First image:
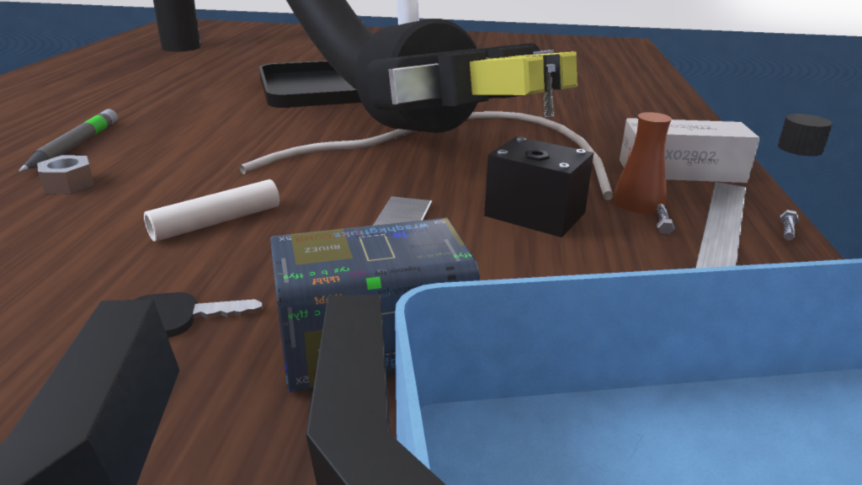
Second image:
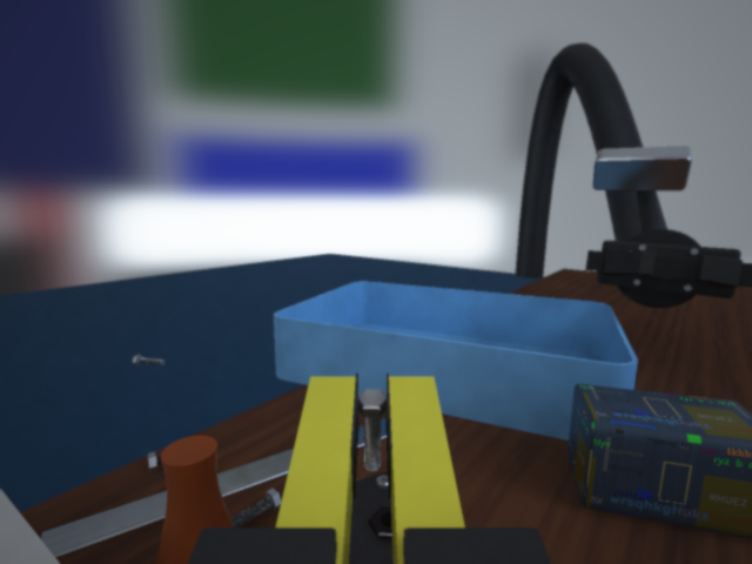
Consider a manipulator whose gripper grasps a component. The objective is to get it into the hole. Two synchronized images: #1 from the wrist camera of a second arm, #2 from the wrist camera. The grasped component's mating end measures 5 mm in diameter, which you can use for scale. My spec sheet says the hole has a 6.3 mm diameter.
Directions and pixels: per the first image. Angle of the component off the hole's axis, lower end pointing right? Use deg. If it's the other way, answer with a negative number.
+9
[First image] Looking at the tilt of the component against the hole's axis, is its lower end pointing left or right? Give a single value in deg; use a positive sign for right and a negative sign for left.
+9
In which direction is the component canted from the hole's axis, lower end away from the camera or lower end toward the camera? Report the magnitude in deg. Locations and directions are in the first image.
10° toward
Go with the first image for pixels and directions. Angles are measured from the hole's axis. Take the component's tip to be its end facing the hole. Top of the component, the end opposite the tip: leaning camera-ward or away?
Away
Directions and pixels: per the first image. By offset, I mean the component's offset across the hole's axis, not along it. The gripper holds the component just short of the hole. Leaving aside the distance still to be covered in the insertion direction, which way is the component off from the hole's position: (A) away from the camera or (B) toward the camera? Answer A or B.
A
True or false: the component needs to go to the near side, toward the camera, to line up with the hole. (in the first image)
True
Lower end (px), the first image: x=549, y=116
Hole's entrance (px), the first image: x=537, y=153
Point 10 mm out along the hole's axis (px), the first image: x=539, y=134
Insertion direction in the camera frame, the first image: [-0.02, 0.88, 0.48]
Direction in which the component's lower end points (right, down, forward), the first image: [0.10, 0.95, 0.28]
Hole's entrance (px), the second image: x=390, y=519
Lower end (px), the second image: x=372, y=464
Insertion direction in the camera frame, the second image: [0.00, 0.98, 0.19]
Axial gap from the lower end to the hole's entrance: 18.8 mm
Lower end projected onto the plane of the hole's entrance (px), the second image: x=372, y=520
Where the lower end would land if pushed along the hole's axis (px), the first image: x=545, y=151
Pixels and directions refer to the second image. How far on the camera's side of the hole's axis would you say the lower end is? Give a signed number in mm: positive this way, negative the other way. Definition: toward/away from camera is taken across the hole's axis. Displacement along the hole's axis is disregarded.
+0.3
